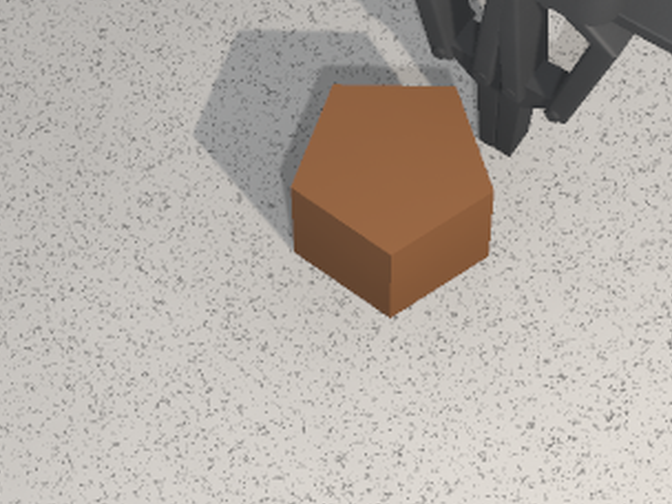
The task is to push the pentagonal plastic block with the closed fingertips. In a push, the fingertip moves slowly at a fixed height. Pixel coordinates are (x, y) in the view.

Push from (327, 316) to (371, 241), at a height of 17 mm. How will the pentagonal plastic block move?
It slides along with almost no turn.
